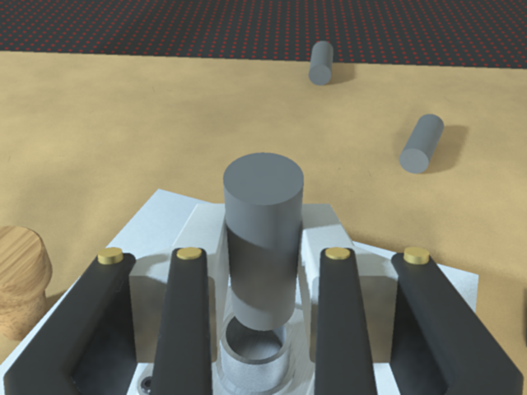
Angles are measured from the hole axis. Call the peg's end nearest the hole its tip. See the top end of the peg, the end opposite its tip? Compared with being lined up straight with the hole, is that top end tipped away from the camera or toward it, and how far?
Toward the camera, 3 degrees.
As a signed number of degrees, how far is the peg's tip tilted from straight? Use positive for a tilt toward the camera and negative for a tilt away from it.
-3°
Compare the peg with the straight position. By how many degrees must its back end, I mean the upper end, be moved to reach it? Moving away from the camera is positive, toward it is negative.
+3°
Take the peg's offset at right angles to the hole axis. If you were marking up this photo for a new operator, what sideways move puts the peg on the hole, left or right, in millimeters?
Left, 2.2 mm
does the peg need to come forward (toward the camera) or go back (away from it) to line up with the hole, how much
back, 1.6 mm
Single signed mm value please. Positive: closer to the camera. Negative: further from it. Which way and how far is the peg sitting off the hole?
1.6
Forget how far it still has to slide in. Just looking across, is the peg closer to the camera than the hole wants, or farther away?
closer
